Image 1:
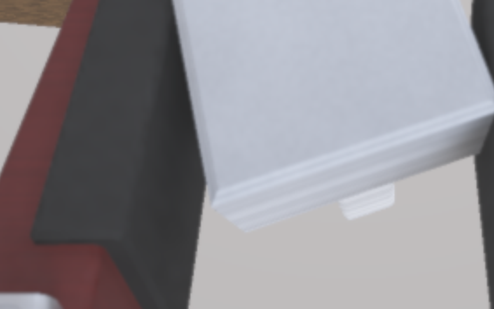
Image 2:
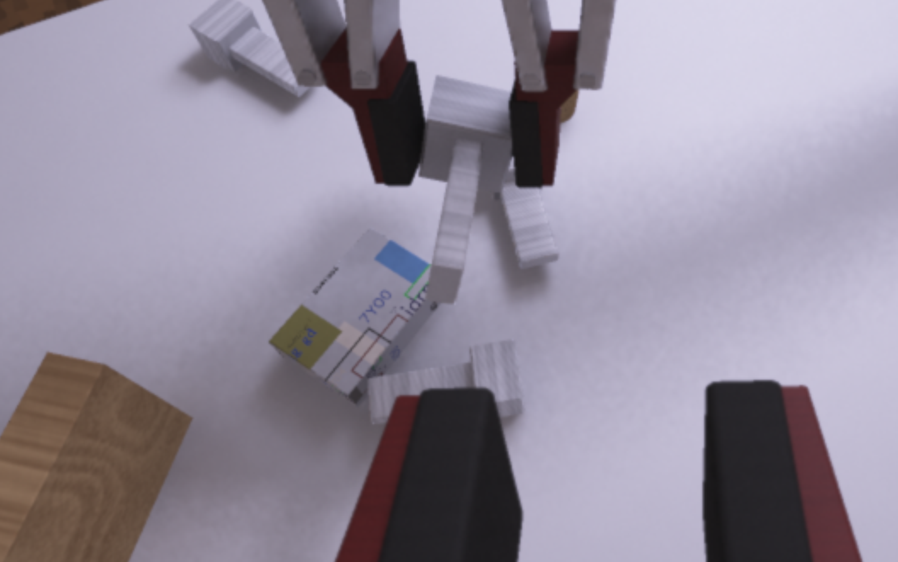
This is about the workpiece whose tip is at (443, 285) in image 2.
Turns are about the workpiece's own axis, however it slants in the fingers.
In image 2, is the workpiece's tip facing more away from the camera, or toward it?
toward
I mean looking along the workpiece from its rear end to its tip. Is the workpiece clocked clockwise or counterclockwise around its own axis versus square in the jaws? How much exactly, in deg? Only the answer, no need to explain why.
counterclockwise, 16°
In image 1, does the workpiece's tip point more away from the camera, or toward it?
away
